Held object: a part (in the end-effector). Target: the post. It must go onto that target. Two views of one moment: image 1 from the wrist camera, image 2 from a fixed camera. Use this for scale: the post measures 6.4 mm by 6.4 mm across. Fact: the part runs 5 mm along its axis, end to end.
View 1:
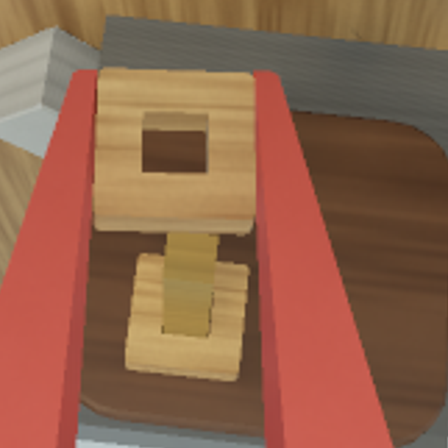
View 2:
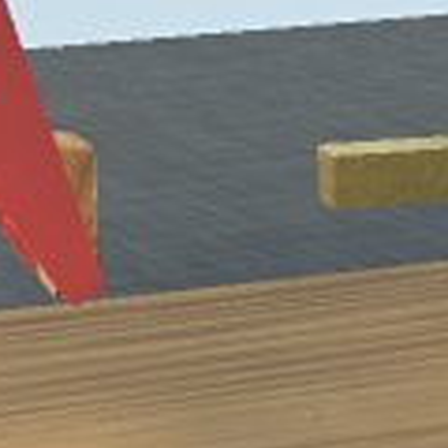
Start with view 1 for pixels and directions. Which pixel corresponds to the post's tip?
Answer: (190, 256)

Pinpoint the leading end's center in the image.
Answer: (173, 160)

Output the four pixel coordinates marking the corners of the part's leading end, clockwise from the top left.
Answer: (98, 87), (249, 93), (251, 235), (92, 231)

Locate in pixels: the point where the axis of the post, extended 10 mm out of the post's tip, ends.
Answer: (192, 230)

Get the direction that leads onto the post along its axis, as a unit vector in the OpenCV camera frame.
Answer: [-0.01, 0.40, 0.92]

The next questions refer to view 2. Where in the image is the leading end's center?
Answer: (87, 211)

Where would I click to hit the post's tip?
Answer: (326, 177)

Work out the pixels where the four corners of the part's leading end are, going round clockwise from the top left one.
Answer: (73, 131), (94, 144), (102, 295), (82, 272)

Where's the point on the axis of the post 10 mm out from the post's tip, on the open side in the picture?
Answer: (241, 183)

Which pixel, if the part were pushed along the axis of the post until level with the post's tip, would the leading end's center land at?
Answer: (332, 192)

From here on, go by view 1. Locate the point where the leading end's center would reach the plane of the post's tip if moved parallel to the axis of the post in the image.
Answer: (172, 245)

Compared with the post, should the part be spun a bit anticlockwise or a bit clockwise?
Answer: clockwise

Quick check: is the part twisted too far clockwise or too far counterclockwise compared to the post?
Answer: counterclockwise

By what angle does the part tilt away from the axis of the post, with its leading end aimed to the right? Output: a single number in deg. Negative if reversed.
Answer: -3

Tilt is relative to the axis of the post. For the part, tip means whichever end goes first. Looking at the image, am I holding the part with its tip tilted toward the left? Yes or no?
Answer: Yes

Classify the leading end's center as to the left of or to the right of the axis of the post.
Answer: left

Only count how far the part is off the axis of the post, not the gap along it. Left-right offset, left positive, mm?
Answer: 2.3 mm

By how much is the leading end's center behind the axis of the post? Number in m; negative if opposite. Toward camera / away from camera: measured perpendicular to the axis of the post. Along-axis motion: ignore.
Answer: 0.0014

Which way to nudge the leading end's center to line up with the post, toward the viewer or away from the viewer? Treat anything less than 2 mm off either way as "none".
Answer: none
